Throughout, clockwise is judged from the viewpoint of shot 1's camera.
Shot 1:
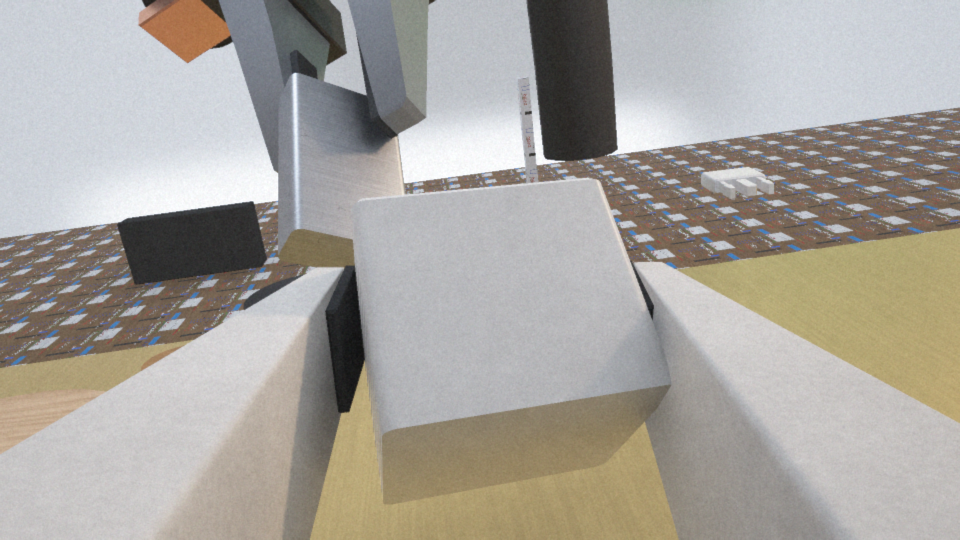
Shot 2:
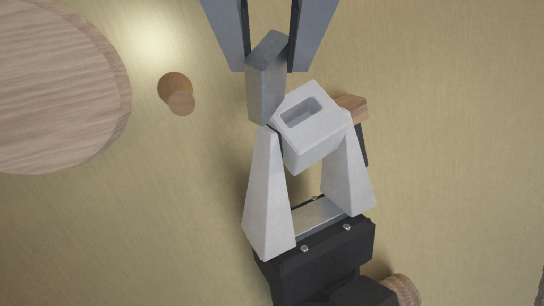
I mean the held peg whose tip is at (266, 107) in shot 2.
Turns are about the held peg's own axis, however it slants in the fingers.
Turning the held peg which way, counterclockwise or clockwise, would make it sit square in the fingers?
Clockwise
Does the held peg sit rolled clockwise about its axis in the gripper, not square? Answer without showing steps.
No
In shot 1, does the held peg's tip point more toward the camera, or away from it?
Toward
